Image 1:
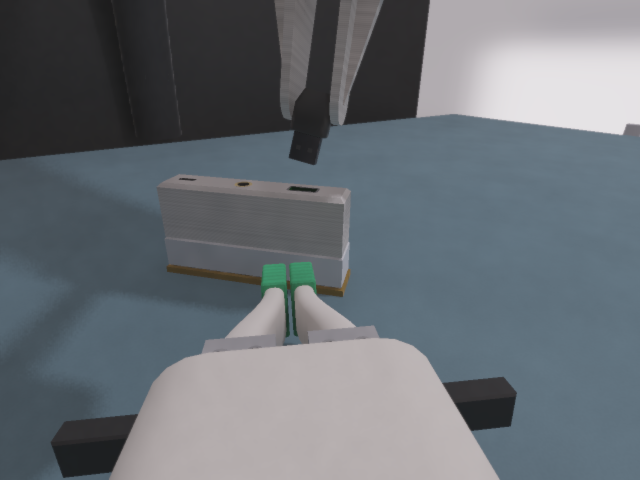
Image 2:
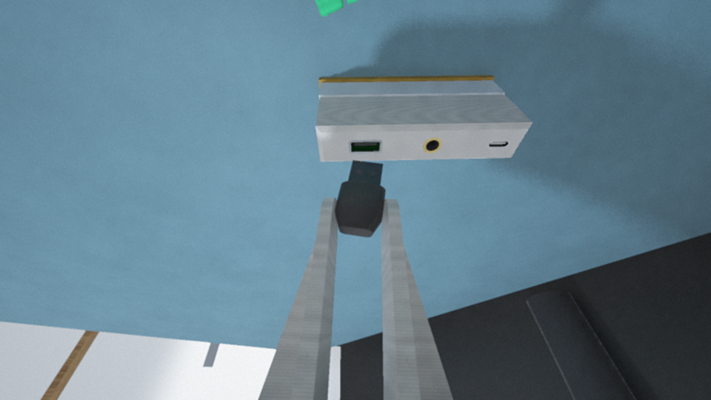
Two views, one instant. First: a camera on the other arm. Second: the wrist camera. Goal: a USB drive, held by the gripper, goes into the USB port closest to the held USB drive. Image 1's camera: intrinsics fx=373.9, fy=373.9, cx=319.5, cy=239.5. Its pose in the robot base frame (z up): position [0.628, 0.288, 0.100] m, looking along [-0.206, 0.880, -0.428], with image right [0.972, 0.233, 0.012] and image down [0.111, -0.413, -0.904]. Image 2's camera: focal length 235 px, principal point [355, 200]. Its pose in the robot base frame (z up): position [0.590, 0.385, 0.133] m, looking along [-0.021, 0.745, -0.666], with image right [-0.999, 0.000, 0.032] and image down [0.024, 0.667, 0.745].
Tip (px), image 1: [302, 161]
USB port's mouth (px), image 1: [303, 189]
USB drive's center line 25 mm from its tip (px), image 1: [315, 102]
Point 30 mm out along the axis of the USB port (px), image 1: [302, 120]
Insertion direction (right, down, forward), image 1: [-0.01, 0.90, 0.43]
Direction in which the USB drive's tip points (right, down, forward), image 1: [-0.24, 0.91, 0.33]
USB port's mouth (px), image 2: [365, 146]
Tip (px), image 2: [367, 165]
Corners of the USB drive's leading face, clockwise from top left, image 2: [352, 159], [383, 163], [382, 170], [352, 167]
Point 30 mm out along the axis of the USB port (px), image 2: [370, 198]
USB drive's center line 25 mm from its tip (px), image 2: [357, 220]
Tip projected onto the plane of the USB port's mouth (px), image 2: [365, 145]
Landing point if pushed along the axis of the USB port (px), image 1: [302, 189]
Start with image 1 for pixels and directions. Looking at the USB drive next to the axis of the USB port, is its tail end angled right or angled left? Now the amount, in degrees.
Right, 13 deg
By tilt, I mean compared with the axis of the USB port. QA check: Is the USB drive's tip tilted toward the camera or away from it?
The tip is tilted 5° toward the camera.
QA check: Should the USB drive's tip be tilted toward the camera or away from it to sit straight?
The tip should be tilted 5° away from the camera.
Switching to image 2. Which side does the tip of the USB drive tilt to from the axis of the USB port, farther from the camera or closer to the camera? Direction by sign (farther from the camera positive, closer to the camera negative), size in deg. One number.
-7
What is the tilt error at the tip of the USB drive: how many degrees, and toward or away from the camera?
7° toward the camera
